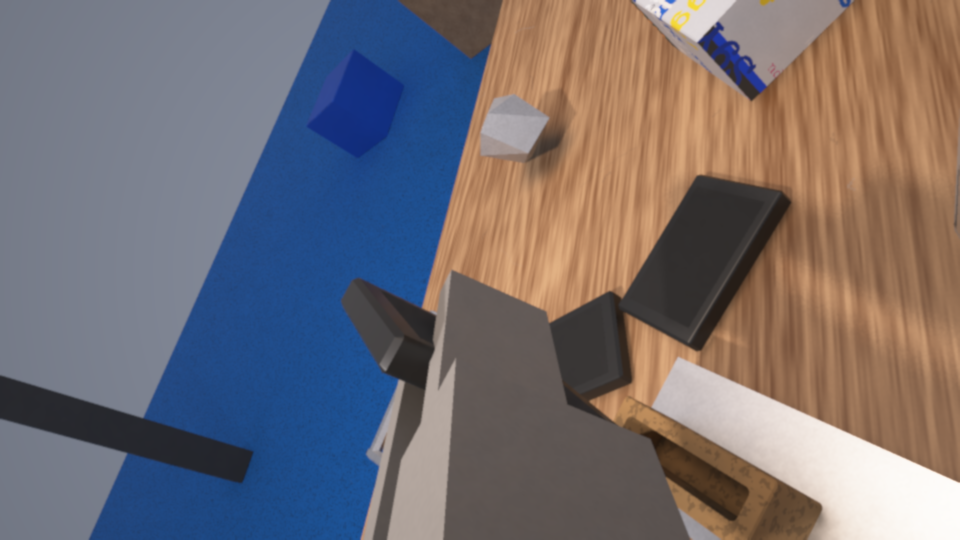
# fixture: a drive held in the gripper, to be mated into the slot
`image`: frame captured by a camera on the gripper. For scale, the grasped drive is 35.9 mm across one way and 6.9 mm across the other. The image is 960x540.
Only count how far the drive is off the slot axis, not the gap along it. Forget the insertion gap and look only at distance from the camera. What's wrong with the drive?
Too far from the camera.

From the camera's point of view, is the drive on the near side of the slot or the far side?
The far side.

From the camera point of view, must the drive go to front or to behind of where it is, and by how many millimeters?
To front, 9.0 mm

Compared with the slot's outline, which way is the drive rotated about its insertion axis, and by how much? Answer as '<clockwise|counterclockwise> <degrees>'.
clockwise 4.2

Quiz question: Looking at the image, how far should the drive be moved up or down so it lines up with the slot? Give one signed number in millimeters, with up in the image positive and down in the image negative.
-0.9 mm

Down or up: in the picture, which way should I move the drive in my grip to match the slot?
down

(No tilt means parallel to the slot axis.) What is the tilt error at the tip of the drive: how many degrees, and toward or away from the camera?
4.0° toward the camera

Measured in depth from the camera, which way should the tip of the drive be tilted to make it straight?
Away from the camera

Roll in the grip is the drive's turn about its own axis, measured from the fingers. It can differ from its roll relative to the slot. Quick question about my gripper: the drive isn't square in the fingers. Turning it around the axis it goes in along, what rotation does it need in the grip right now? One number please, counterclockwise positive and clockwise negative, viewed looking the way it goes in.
-15.5°

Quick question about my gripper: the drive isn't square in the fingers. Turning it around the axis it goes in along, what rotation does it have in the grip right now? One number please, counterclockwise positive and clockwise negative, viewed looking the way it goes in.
15.5°

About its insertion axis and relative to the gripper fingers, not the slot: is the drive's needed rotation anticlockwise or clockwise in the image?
clockwise
